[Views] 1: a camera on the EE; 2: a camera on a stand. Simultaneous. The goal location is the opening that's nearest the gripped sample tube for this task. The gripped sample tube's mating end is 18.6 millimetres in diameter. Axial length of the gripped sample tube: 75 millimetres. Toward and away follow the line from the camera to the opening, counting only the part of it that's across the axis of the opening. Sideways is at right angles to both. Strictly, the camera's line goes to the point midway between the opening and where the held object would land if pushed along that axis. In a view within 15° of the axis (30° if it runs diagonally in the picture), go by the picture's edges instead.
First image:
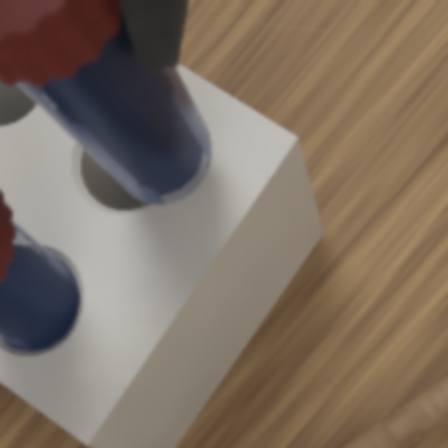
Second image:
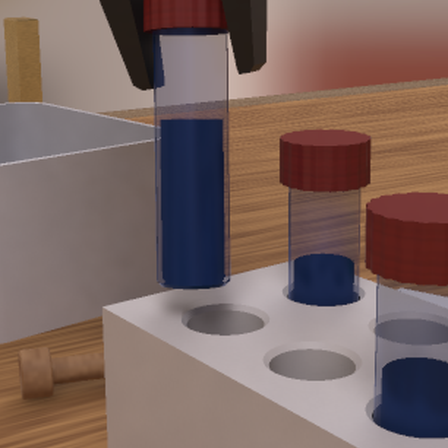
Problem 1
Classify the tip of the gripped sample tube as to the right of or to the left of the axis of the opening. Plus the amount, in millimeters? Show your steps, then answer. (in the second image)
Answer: Leading end at x=193, y=284, opening at x=225, y=318
Gap along the axis ≈ 7.1 mm
Pushed straight in, it lands at x=194, y=310
Its miss has a component of 31.0 px to the left
Scale that way ≈ 4.01 px/mm
Offset = 31.0 / 4.01 = 7.7 mm
So: left, 7.7 mm
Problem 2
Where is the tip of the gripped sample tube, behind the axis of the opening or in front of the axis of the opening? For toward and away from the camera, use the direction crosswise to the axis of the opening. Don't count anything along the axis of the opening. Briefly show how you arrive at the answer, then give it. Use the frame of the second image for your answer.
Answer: The second image: leading end at x=193, y=284, opening at x=225, y=318
The first image: leading end at x=162, y=152, opening at x=125, y=158
Let g be the gap along the axis, d the offset away from the second image's camera, and s the offset to the right in the second image
s ≈ -7.7 mm
In the second image it looks 8.7 mm out along the axis: 0.93 g + 0.36 d + 0.01 s = 8.7
In the first image it looks -2.9 mm out along the axis: 0.52 g - 0.82 d + 0.22 s = -2.9
Solving: g = 7.1 mm, d = 6.0 mm
So: behind
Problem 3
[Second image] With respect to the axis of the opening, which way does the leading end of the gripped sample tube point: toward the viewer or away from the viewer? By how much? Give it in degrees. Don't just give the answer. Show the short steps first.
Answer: If it were straight, the gripped sample tube would be seen about 71° from end-on
It's seen about 81° from end-on
Its tail end leans 81 - 71 = 10° away from the viewer, so its leading end points toward the viewer
So: toward, 10 degrees
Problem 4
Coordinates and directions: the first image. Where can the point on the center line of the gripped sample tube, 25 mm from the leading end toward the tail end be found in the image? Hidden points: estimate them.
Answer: x=124, y=101
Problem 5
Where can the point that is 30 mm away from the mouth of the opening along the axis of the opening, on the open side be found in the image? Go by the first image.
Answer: x=62, y=67
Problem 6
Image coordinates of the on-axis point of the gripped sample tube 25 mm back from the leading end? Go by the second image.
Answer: x=192, y=184
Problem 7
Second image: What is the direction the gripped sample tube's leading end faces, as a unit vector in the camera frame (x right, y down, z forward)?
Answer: [0.01, 1.00, 0.04]
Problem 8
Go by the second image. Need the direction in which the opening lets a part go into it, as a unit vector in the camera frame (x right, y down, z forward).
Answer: [0.02, 0.98, 0.22]
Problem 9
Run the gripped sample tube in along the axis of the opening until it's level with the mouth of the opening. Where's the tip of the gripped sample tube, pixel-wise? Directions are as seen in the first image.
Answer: x=172, y=170
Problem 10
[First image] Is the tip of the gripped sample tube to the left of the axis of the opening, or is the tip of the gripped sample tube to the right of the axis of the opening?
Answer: right
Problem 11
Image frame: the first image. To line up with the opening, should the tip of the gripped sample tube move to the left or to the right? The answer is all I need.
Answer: left
